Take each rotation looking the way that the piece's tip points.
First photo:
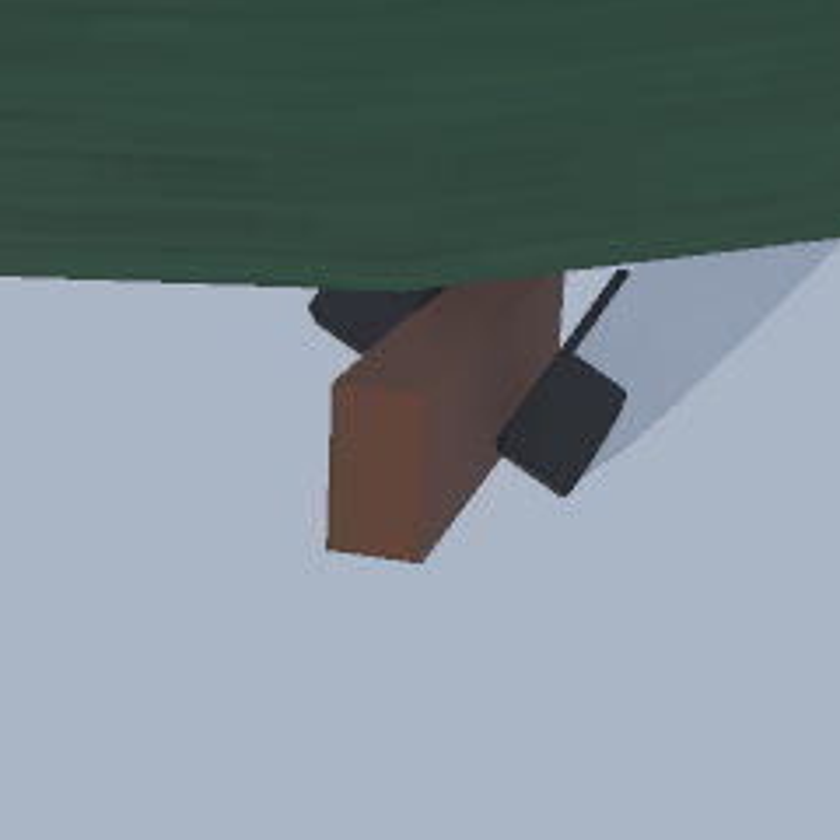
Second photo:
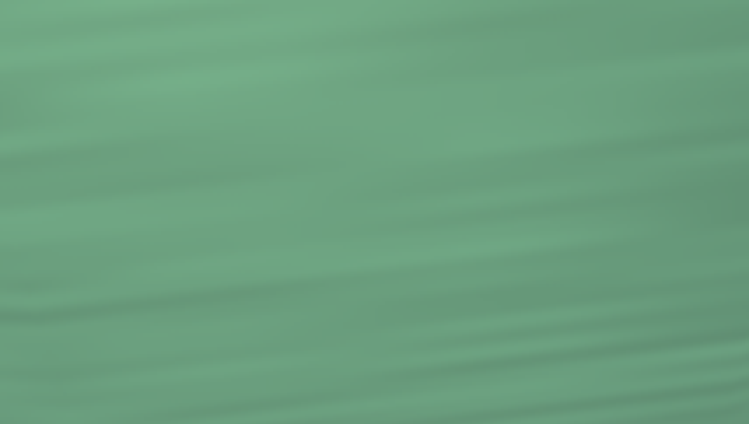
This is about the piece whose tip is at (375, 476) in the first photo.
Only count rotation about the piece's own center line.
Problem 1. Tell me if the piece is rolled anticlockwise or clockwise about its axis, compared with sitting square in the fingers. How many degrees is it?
Clockwise, 29 deg
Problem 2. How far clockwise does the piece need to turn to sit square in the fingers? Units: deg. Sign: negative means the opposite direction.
-29
